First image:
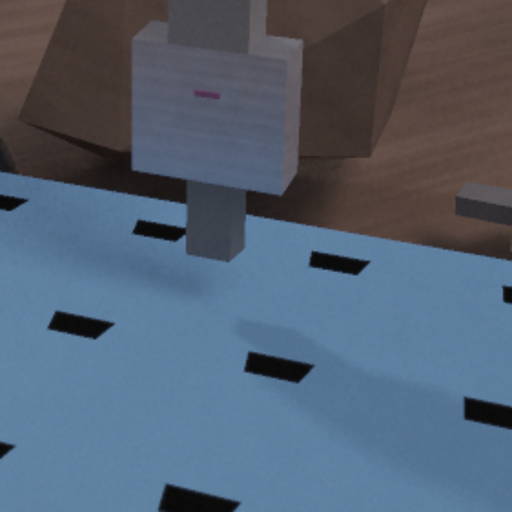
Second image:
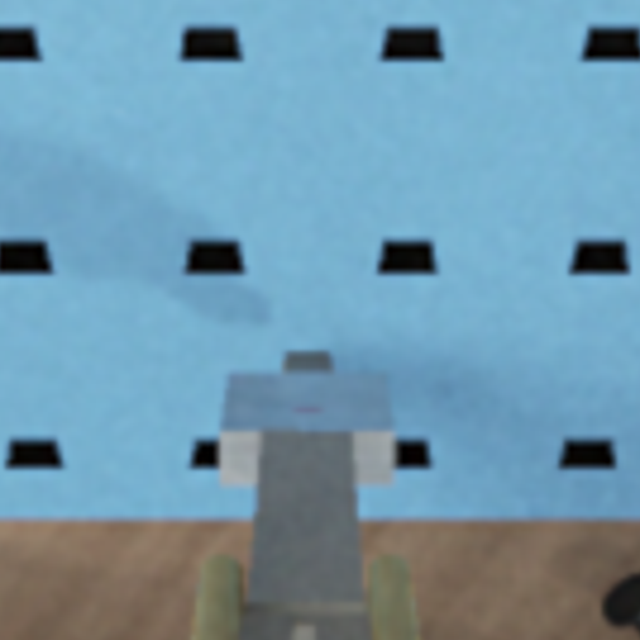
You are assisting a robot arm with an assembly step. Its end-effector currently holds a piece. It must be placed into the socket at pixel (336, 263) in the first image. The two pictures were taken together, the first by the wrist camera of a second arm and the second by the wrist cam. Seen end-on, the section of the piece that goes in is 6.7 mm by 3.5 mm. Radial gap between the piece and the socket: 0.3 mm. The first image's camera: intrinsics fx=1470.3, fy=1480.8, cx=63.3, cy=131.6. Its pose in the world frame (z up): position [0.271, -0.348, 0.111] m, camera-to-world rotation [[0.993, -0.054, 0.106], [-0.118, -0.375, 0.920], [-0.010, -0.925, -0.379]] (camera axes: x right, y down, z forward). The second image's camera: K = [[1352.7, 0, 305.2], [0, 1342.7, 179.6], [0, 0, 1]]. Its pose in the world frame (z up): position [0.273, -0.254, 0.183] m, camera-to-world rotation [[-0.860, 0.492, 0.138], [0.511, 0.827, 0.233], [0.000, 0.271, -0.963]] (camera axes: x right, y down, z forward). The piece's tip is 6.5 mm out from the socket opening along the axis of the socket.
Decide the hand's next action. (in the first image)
Swing the piece's tail end 2° away from the viewer, pivoting on its tip. Move the piece 15 mm to the right and 12 mm away from the viewer. Then slide it straight in.
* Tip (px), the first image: x=212, y=251
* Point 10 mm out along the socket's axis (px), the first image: x=341, y=189
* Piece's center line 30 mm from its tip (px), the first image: x=217, y=8
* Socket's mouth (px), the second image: x=218, y=453
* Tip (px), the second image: x=307, y=364
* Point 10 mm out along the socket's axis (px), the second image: x=213, y=491
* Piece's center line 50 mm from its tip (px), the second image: x=306, y=579
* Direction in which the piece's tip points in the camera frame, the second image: [0.00, -0.23, 0.97]
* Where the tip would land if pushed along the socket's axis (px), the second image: x=307, y=343
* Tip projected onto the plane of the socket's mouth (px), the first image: x=211, y=301
